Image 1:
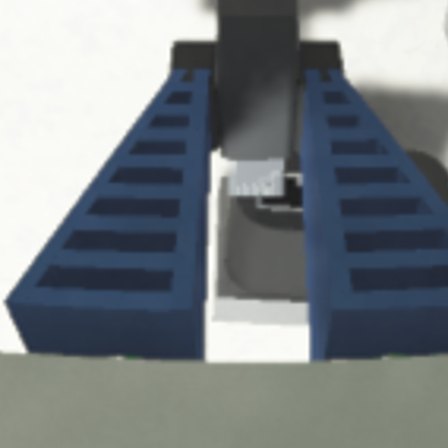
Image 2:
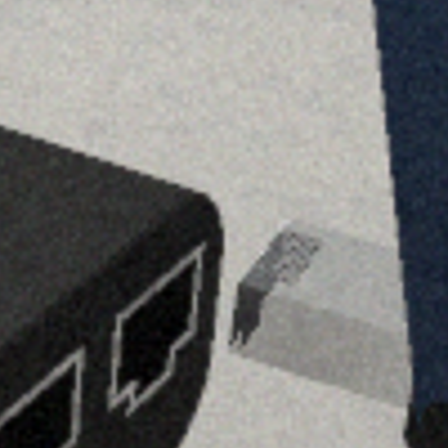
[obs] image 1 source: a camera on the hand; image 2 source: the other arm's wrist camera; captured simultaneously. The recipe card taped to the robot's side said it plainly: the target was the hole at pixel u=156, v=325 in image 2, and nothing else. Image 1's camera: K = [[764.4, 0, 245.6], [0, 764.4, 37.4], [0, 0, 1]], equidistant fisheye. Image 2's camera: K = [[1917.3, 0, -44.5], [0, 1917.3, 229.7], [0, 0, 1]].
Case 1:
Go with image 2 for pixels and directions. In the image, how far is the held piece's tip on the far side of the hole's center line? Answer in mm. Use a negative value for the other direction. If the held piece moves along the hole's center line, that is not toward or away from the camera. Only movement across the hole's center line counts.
5
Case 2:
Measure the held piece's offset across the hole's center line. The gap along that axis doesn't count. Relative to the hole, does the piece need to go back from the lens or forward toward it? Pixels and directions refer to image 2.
Forward toward the lens, 5 mm.
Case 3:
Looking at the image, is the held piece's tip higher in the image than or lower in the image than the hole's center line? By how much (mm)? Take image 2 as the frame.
6 mm higher
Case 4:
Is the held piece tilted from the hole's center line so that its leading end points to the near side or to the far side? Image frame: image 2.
near side
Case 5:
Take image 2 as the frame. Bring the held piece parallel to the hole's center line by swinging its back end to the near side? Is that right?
yes
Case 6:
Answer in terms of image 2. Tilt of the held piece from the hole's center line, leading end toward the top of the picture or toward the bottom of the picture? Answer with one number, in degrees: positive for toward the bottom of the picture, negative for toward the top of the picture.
3
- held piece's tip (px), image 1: (255, 185)
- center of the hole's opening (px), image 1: (286, 195)
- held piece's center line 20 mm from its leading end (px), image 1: (256, 121)
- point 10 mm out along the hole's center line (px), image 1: (293, 166)
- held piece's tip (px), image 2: (257, 283)
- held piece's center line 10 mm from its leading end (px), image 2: (376, 320)
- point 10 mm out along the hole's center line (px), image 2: (269, 368)
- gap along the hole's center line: 5 mm
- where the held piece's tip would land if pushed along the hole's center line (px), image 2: (205, 265)
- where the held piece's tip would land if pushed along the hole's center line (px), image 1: (252, 198)
